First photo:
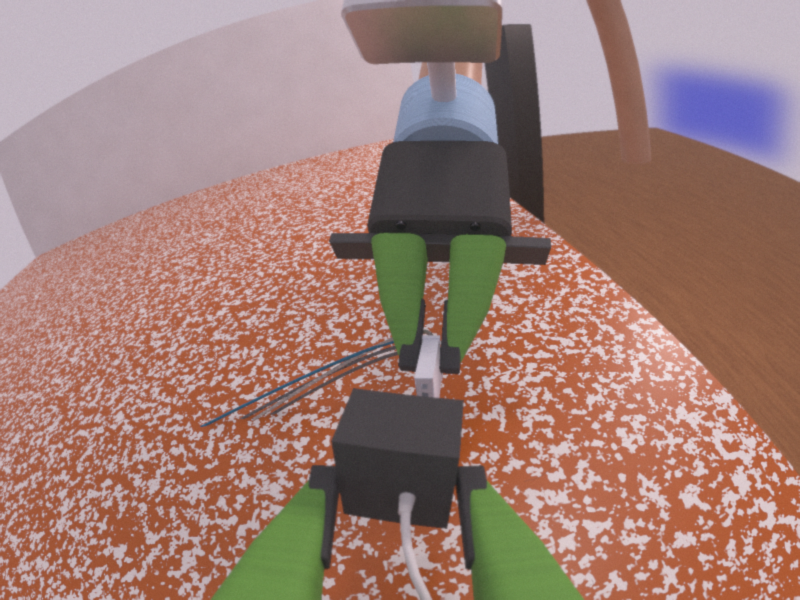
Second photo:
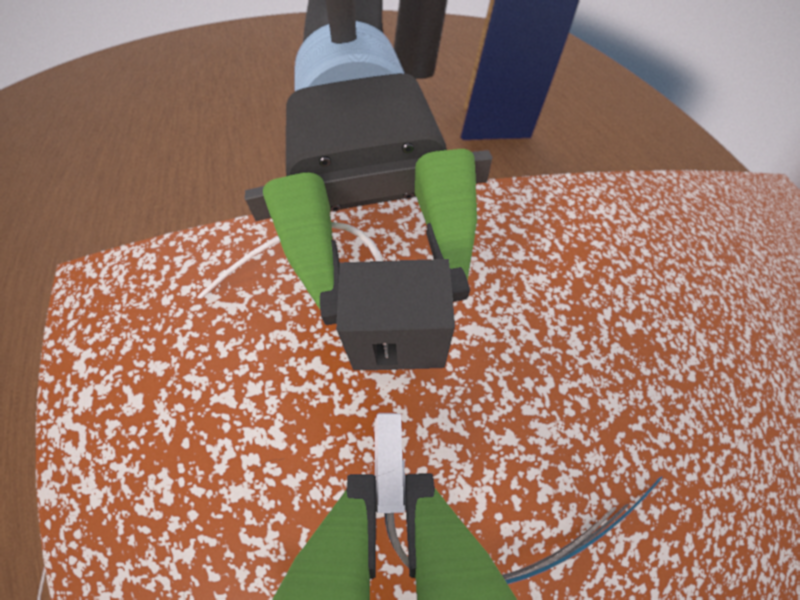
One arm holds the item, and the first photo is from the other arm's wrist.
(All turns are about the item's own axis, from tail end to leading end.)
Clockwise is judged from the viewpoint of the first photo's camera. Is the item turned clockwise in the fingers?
No
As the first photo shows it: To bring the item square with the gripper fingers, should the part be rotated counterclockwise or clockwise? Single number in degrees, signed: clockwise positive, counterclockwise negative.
+4
